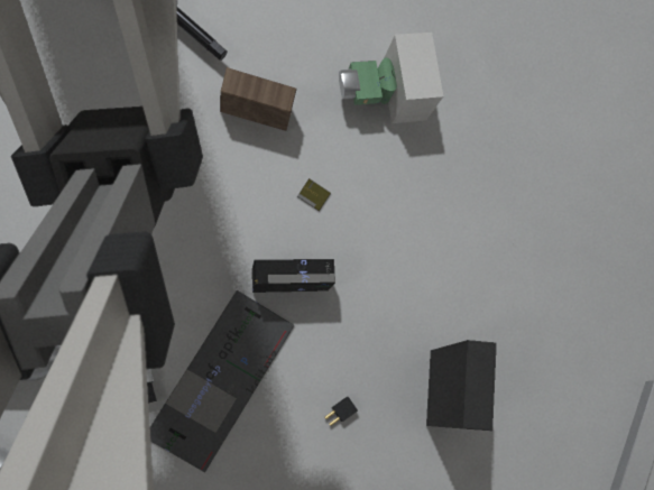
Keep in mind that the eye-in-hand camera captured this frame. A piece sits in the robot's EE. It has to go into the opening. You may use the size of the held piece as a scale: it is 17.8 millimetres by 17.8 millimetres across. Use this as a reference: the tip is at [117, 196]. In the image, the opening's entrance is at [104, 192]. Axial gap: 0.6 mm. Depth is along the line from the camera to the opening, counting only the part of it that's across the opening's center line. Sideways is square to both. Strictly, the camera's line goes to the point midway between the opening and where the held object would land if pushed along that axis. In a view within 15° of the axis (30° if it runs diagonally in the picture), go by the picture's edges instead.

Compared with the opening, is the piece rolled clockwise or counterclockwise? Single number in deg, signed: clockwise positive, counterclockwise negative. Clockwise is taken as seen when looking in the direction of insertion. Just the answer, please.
-1

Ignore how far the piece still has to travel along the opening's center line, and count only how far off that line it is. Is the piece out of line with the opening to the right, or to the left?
right

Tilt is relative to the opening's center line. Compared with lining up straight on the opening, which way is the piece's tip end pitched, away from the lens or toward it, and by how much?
Away from the lens, 2°

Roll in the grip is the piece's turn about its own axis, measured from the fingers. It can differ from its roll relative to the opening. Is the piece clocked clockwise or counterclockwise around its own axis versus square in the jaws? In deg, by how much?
0°

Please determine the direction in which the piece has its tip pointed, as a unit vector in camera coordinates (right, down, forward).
[-0.08, -0.55, 0.83]

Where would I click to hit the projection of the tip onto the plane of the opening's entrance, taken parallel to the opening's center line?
[117, 196]

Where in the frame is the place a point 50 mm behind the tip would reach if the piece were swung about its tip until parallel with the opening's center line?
[68, 287]

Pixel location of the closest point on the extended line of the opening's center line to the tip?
[103, 193]
